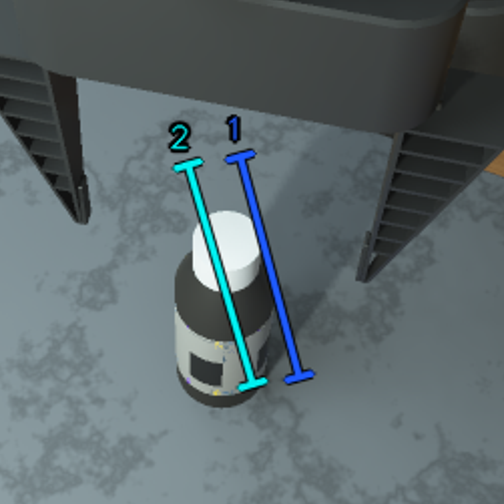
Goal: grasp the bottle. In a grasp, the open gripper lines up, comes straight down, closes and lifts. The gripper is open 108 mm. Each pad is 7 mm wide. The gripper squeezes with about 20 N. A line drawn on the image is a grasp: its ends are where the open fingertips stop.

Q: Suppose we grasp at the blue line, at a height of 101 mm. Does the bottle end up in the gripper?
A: No.
